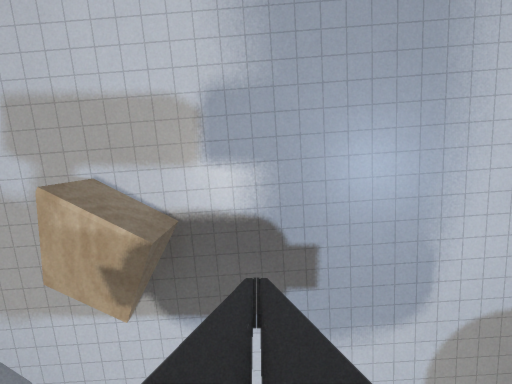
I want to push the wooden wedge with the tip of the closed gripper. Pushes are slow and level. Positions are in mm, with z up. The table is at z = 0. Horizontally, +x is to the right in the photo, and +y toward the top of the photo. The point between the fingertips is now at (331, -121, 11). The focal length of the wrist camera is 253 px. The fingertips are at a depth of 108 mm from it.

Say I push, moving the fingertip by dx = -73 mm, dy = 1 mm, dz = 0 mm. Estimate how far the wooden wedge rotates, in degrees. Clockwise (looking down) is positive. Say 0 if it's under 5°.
42

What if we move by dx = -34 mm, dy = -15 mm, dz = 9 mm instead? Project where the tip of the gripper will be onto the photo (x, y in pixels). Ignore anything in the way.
(171, 330)

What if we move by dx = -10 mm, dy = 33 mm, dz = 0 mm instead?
(231, 207)

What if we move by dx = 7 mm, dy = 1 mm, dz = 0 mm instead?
(272, 280)

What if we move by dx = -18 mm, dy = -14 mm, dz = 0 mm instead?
(214, 313)
